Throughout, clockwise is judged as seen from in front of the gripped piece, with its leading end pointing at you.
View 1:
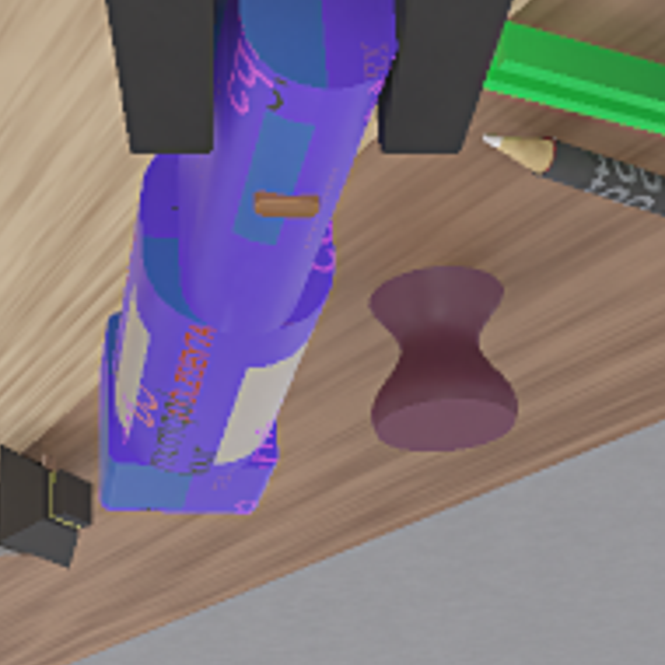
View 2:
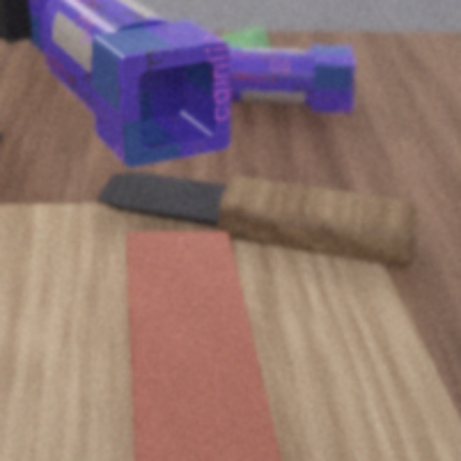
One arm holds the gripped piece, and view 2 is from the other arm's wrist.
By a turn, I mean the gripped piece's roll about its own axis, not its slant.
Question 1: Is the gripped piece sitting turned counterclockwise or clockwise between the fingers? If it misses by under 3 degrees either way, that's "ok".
ok
